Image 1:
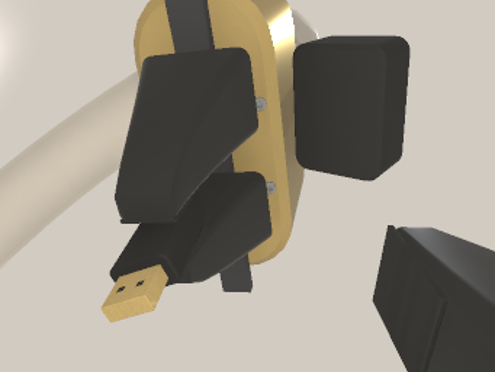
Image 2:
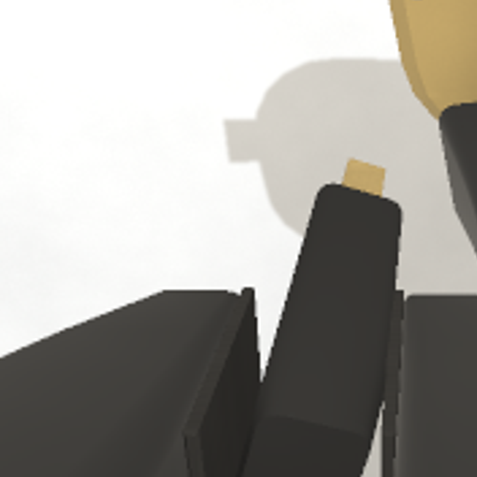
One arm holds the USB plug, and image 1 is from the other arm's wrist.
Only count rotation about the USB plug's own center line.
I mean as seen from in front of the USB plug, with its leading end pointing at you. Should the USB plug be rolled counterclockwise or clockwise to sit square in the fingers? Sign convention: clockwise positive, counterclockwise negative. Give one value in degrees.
16.3
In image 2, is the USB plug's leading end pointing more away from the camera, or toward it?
away
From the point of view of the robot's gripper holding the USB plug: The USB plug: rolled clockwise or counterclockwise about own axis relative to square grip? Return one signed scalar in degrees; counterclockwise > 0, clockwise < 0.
-16.3
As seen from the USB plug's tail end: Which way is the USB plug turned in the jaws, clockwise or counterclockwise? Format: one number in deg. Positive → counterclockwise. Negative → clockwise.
-16.3
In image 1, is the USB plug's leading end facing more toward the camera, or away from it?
toward
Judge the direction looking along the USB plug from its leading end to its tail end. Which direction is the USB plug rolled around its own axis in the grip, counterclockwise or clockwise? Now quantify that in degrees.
counterclockwise, 16.3°
